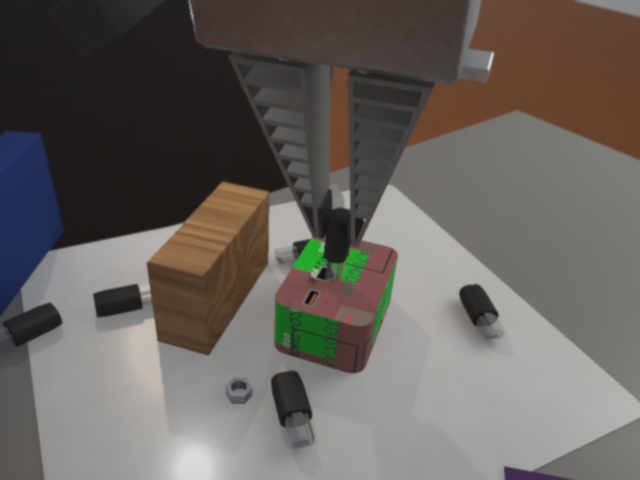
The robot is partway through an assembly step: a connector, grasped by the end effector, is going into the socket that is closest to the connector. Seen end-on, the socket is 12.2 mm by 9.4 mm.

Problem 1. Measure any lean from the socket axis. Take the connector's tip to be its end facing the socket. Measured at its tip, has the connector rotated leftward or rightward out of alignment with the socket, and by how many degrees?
Leftward, 2°
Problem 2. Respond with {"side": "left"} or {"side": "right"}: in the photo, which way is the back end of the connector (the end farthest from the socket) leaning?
{"side": "right"}
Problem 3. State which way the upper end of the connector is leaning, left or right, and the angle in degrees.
Right, 2 degrees
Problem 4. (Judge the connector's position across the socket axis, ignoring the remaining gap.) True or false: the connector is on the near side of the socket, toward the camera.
True
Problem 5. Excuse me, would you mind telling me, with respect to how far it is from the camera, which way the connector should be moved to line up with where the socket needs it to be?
Farther from the camera
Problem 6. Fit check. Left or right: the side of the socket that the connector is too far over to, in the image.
Right
